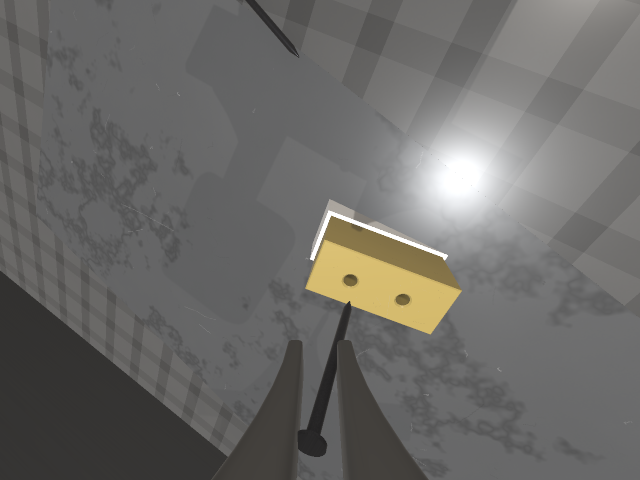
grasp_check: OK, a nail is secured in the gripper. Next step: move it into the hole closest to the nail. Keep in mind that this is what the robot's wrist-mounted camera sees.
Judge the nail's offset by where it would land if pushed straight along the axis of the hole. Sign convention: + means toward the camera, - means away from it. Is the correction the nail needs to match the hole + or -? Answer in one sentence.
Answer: The correction is +.
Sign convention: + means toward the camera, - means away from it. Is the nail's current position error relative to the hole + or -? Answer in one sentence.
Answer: The error is -.
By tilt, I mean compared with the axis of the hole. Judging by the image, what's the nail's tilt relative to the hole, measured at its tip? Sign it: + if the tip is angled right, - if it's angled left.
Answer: 7.7°
